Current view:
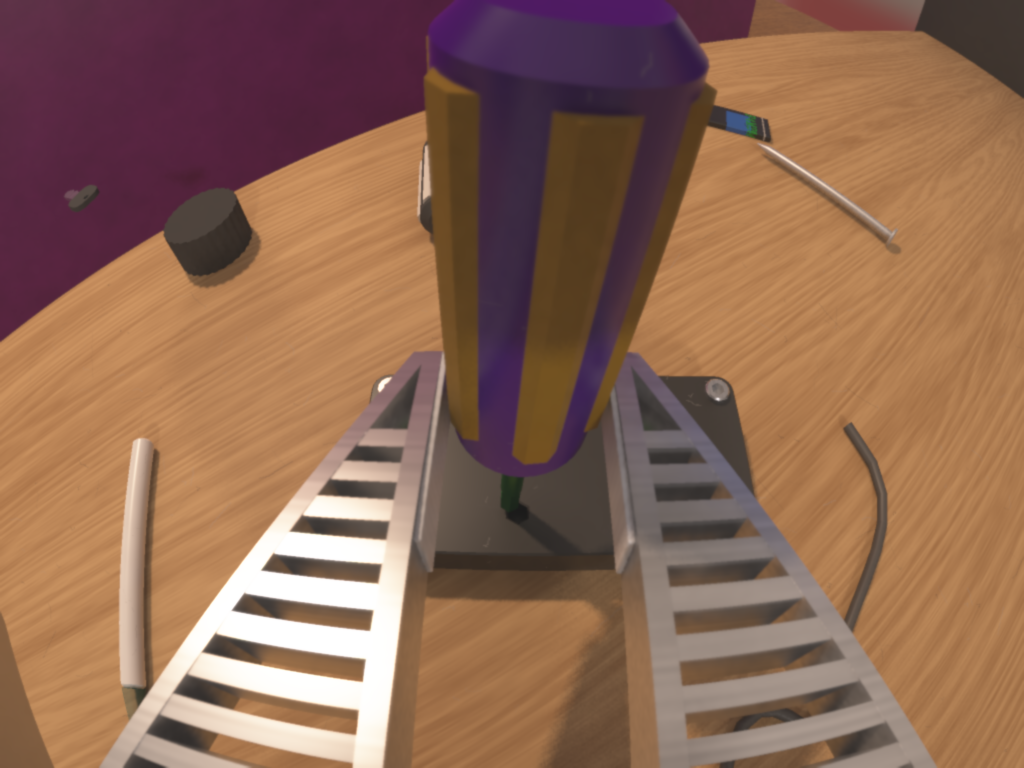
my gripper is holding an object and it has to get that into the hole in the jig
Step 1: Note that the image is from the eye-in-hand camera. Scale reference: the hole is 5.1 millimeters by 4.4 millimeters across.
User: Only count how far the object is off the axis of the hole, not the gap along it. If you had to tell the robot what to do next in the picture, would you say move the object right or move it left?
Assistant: I'd say move it right.

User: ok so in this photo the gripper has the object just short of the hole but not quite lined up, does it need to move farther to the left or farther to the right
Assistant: farther to the right

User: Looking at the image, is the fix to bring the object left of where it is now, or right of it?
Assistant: The fix is to bring it right.

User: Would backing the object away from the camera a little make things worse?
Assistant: Yes

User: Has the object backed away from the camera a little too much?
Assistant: Yes

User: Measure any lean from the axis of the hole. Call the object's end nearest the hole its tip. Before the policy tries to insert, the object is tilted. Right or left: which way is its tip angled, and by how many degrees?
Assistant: Left, 4 degrees

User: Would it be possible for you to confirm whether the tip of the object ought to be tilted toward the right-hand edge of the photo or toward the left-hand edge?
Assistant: It ought to be tilted toward the right-hand edge.

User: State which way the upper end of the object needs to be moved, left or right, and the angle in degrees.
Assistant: Left, 4 degrees
